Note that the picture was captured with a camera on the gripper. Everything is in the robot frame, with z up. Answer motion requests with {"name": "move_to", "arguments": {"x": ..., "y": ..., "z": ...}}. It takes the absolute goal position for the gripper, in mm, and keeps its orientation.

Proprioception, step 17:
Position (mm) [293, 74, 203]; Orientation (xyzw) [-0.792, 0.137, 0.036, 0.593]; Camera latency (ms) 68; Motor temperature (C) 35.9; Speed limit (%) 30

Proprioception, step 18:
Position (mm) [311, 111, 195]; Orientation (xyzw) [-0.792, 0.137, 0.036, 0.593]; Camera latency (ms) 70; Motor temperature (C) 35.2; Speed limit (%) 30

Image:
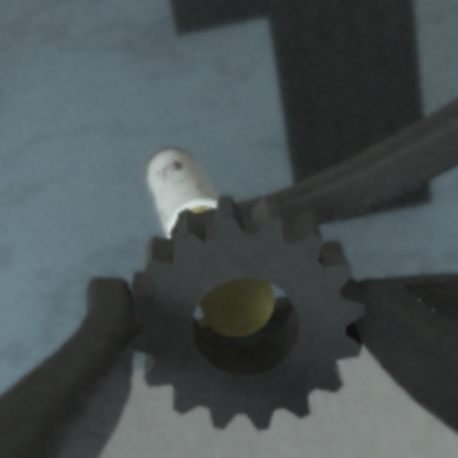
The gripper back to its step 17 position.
{"name": "move_to", "arguments": {"x": 293, "y": 74, "z": 203}}
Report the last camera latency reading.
70 ms
